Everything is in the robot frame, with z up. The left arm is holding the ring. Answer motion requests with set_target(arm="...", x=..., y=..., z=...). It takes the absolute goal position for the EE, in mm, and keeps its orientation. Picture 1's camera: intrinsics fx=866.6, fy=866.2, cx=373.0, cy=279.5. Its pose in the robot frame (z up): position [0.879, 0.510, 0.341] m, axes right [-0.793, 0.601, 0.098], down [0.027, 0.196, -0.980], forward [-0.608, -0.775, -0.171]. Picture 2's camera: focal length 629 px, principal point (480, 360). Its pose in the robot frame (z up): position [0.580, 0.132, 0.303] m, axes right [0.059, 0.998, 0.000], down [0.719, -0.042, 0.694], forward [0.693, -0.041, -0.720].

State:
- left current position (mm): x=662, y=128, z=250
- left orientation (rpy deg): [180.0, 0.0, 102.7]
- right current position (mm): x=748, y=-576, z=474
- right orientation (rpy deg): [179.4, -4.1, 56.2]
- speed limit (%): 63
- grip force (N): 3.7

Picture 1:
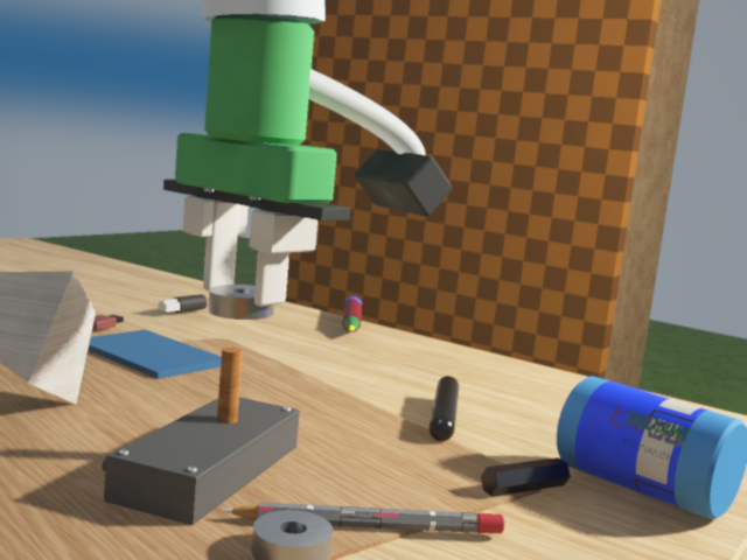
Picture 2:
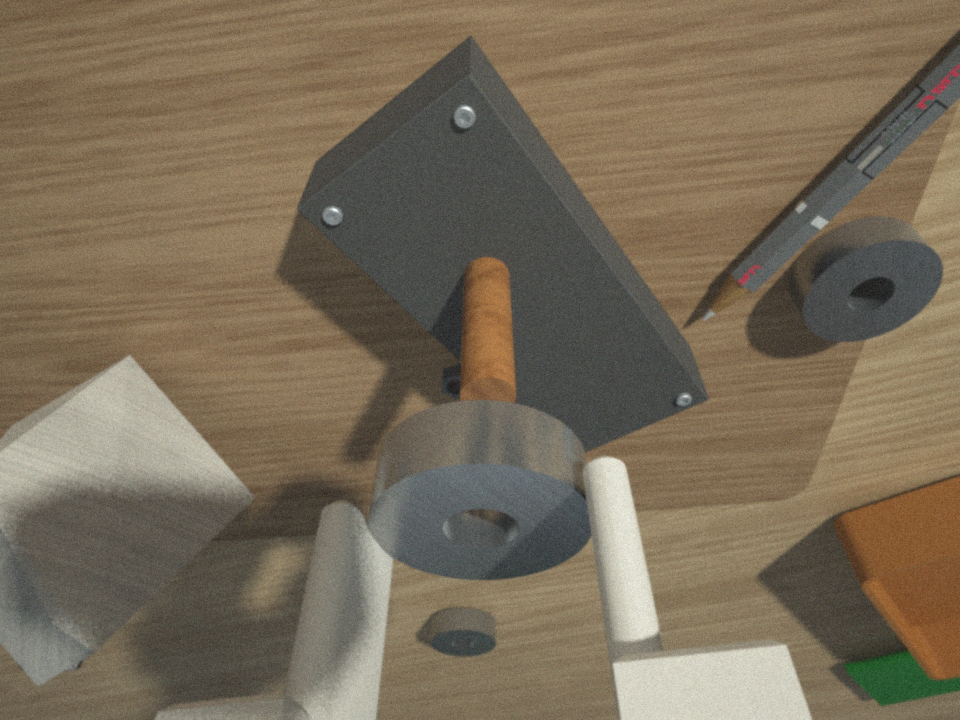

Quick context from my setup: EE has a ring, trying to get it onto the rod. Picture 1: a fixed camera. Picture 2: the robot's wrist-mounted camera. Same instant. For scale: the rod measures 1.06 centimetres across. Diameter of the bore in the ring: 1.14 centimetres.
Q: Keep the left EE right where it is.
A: set_target(arm="left", x=662, y=128, z=250)
